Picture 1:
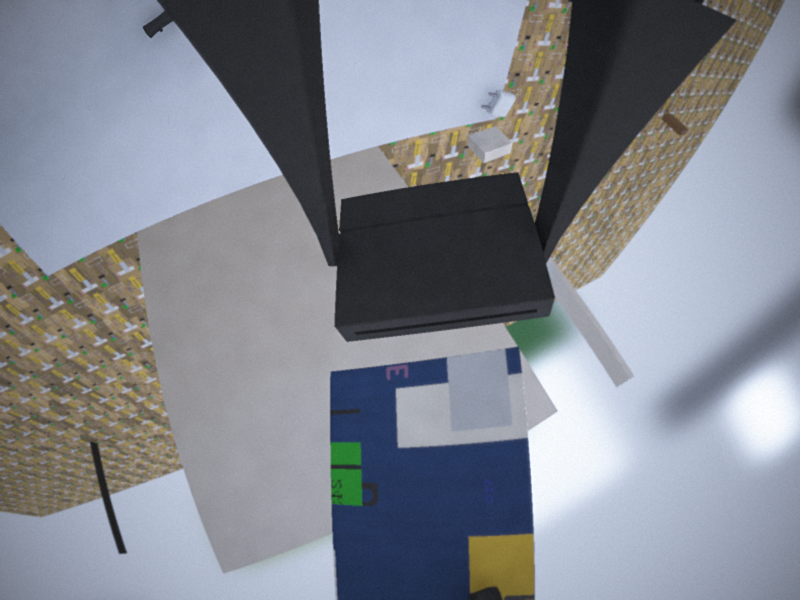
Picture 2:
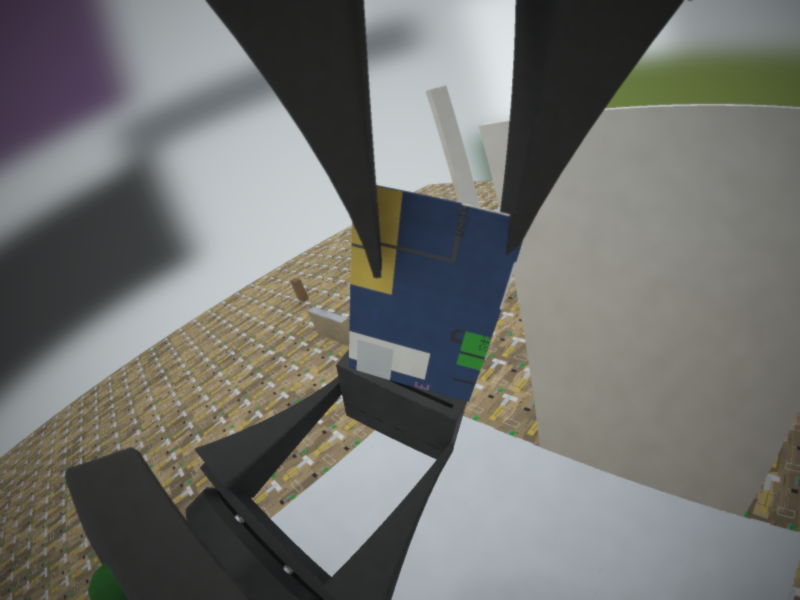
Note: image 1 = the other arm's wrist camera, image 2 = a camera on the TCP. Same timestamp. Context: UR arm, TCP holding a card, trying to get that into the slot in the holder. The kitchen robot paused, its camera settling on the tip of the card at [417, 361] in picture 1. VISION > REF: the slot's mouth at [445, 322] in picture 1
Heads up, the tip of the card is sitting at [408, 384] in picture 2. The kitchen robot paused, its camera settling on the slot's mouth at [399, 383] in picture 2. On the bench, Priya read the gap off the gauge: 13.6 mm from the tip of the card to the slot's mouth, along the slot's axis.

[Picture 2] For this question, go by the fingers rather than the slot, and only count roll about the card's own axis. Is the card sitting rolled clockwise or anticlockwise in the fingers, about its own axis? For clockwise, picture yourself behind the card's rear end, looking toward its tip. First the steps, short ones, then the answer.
Across its tip, its midline runs from [352, 368] to [465, 400]
Square in the fingers, that would run from [348, 381] to [466, 386]
So it's rolled about 17° clockwise
Answer: Clockwise
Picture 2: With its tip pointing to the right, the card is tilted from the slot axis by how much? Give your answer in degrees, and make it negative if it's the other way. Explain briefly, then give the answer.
Tip at [408, 384]
50 mm back along its center line: [423, 293]
If it were straight, that would be at [411, 302]
The difference has a component of 12.5 px to the right
At about 2.95 px/mm, that's 12.5 / 2.95 = 4.2 mm
Its rear end leans asin(4.2 / 50) = 5° that way, so its tip points to the left
Answer: -5
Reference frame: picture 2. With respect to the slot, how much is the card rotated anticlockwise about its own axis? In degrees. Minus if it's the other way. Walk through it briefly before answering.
Across its tip, its midline runs from [352, 368] to [465, 400]
Matched to the slot, that would run from [357, 360] to [462, 409]
So it's rolled about 12° anticlockwise
Answer: 12
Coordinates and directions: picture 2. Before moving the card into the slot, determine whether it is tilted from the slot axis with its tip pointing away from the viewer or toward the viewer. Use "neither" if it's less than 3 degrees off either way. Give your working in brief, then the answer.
If it were straight, the card would be seen about 33° from end-on
It's seen about 39° from end-on
Its rear end leans 39 - 33 = 6° away from the viewer, so its tip points toward the viewer
Answer: Toward
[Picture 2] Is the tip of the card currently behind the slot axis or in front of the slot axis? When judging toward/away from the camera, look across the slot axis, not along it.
In front
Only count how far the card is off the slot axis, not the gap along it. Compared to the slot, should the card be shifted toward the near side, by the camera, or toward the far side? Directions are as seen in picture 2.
Toward the far side, 9.8 mm.
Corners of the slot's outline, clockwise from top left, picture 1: [354, 332], [537, 308], [536, 312], [356, 335]
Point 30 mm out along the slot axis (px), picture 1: [454, 423]
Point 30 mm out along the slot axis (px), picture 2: [399, 343]
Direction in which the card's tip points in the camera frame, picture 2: [-0.09, 0.77, 0.63]
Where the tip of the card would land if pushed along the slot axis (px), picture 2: [407, 401]
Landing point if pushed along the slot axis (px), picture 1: [414, 315]
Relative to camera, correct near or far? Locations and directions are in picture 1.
Far
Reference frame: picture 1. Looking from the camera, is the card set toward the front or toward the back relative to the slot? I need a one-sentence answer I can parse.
It is set toward the front.
